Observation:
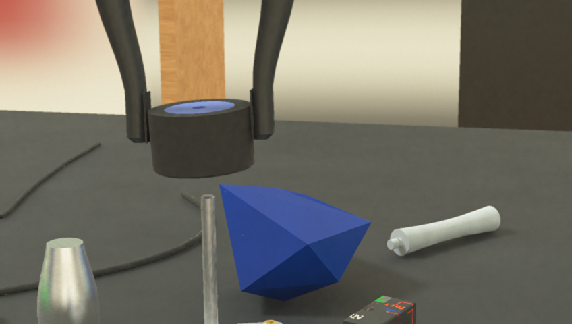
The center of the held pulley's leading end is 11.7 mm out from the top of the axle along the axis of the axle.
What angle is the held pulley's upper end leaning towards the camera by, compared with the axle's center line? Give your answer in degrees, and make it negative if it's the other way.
-1
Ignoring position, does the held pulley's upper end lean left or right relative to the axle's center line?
left
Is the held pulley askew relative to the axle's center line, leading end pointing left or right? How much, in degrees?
right, 3°
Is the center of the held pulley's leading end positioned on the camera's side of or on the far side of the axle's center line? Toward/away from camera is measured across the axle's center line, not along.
camera's side
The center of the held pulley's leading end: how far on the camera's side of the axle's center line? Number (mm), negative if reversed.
4.9
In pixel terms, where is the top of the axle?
[207, 195]
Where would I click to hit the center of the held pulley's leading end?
[204, 167]
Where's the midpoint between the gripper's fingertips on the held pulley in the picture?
[201, 140]
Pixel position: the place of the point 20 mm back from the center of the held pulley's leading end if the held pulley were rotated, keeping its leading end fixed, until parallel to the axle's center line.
[202, 110]
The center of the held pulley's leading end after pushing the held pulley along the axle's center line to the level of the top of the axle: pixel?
[205, 199]
